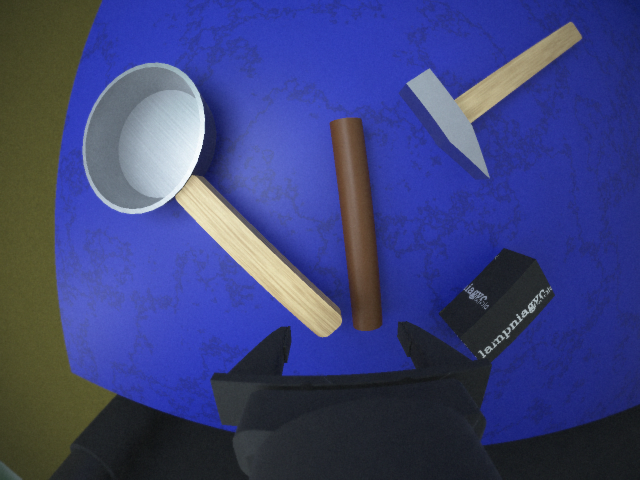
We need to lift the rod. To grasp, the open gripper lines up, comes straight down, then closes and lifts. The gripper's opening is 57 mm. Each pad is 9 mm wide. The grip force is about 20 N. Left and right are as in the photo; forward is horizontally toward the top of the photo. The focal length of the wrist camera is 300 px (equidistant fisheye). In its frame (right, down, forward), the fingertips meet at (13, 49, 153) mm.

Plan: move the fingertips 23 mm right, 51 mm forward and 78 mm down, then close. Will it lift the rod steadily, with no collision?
Yes.

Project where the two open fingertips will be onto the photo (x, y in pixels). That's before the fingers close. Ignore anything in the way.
(331, 222) and (405, 220)
